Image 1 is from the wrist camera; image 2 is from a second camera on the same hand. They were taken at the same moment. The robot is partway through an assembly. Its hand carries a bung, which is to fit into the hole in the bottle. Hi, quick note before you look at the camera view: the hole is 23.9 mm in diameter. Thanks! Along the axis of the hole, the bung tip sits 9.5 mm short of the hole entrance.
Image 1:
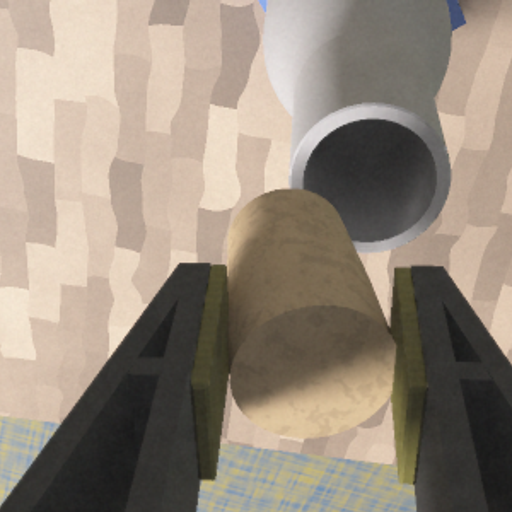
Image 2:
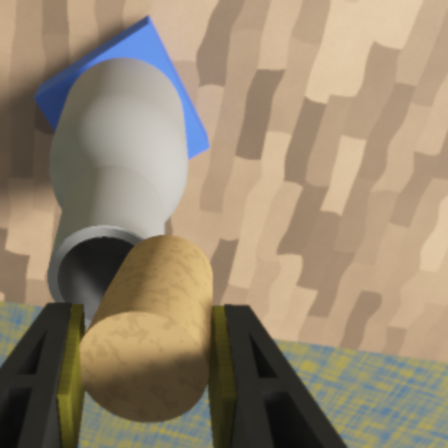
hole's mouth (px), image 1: [369, 183]
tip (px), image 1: [286, 241]
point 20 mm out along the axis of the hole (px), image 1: [374, 239]
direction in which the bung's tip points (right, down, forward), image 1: [-0.11, -0.66, 0.74]
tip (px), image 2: [167, 277]
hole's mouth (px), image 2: [106, 281]
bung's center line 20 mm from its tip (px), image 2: [154, 323]
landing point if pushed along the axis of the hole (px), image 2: [166, 258]
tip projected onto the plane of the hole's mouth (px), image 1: [288, 215]
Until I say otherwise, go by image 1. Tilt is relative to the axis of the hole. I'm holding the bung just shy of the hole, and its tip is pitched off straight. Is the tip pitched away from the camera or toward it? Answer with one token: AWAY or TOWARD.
TOWARD
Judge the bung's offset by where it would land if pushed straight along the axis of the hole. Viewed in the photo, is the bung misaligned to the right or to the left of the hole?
Left
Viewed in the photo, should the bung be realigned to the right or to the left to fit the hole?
Right
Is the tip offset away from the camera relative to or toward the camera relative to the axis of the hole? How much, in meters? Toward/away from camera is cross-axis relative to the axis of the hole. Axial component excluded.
0.006 m away
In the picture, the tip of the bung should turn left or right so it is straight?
right
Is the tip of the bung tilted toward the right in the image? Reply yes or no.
no
